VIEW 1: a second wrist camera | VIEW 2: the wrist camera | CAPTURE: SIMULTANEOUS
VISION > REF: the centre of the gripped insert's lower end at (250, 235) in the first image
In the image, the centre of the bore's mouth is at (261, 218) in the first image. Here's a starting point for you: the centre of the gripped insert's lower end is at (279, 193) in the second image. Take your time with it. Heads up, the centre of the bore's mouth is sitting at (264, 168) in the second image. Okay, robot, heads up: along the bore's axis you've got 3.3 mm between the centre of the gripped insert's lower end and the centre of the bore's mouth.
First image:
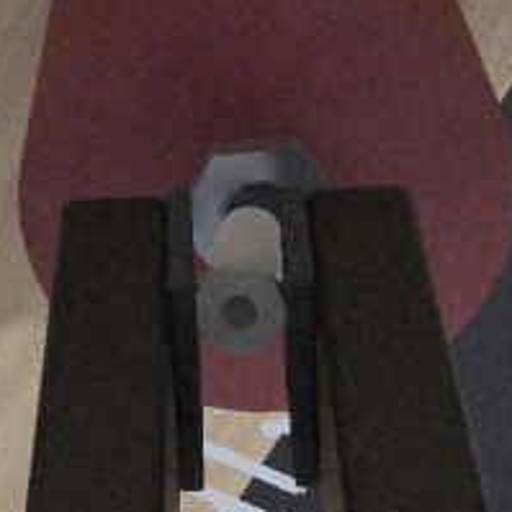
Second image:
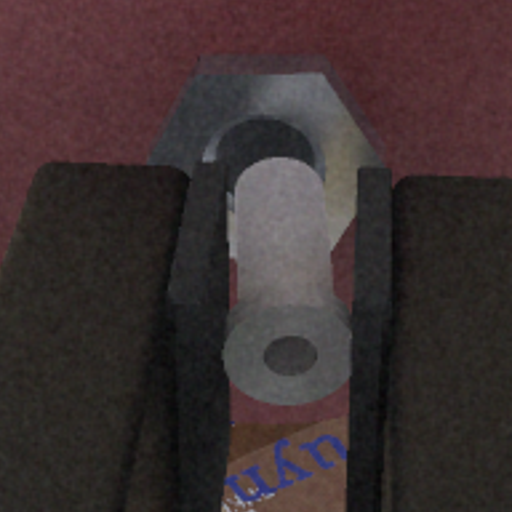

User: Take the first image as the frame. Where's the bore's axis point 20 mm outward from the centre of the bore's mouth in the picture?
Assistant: (271, 329)
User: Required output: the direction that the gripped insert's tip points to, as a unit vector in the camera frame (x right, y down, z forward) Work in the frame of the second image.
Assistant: [-0.08, -0.64, 0.76]
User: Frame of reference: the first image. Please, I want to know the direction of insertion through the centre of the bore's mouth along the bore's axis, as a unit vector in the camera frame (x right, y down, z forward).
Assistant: [0.04, -0.40, 0.92]
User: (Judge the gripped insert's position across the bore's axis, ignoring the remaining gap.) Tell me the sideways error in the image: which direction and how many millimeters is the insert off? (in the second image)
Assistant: Right, 1.2 mm
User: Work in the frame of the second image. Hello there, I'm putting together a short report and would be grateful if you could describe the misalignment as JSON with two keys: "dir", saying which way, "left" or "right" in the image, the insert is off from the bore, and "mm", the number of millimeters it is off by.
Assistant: {"dir": "right", "mm": 1.2}
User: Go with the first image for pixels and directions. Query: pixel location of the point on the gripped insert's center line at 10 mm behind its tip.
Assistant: (243, 280)
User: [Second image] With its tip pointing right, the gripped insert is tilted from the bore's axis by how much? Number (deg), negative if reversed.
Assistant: -6
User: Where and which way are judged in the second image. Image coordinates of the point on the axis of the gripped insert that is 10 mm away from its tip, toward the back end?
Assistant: (285, 288)
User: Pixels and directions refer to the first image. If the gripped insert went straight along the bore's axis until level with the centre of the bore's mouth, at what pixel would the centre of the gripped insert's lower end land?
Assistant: (249, 218)
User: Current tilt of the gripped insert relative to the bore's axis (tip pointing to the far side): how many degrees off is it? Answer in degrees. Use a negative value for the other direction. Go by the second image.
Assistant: -5
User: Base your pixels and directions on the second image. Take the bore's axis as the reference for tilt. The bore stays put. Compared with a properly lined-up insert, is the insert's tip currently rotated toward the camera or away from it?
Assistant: The tip is rotated 5° toward the camera.
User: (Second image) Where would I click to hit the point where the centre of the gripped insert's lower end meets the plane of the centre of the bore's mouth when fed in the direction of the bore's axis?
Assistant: (281, 169)
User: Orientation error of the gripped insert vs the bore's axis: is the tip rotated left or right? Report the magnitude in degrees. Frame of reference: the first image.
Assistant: right, 5°
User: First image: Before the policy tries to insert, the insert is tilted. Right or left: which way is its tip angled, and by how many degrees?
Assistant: Right, 5 degrees
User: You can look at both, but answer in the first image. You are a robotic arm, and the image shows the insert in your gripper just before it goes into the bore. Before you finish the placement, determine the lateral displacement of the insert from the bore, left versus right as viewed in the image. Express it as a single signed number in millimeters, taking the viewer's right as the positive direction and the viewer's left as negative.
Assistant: -1.2 mm
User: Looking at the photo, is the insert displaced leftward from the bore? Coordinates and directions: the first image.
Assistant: Yes
